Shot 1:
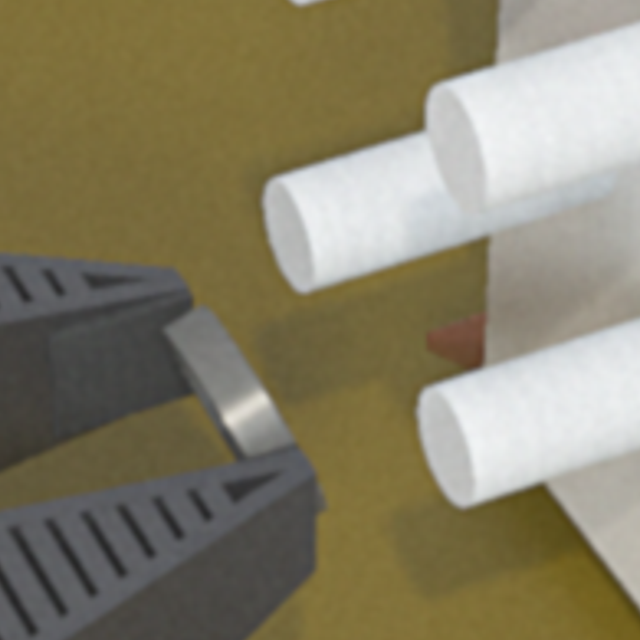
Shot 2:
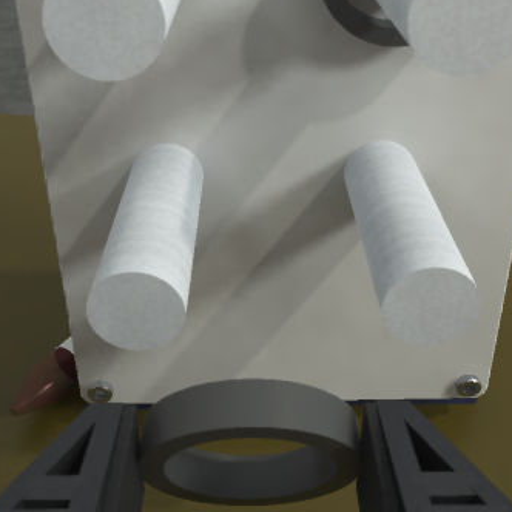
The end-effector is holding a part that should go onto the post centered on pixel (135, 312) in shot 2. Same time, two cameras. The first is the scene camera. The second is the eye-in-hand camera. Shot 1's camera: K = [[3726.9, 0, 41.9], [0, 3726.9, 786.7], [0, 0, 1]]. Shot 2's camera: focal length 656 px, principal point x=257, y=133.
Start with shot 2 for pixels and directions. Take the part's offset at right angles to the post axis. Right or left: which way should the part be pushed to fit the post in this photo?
It should be pushed to the left.
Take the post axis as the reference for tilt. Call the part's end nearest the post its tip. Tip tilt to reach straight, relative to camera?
20° away from the camera.
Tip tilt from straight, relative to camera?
20° toward the camera.
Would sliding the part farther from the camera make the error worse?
Yes
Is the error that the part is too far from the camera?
Yes
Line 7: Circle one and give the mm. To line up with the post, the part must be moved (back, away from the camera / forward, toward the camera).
Forward, toward the camera, 9 mm
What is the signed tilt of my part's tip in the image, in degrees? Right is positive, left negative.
-2°
